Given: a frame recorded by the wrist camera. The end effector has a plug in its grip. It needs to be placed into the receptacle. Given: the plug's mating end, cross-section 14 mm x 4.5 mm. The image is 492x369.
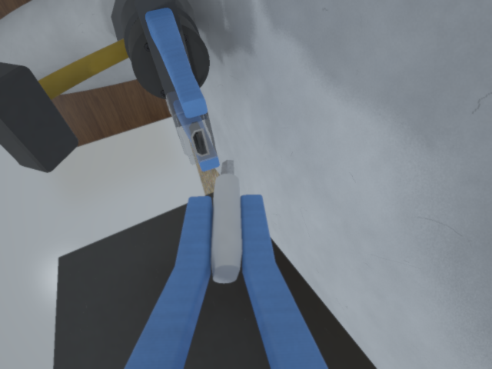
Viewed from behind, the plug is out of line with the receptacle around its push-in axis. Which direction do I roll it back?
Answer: Counterclockwise
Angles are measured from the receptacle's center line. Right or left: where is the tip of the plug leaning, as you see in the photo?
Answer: right
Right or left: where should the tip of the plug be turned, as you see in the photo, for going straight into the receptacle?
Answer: left
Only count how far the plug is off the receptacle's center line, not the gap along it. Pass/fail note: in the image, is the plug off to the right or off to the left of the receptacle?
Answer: Off to the right
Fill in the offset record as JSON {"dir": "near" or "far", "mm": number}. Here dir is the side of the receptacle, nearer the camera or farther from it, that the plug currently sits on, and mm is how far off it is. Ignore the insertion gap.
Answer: {"dir": "near", "mm": 3.5}
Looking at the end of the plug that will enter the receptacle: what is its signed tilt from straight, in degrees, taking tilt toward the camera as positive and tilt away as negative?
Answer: 2°
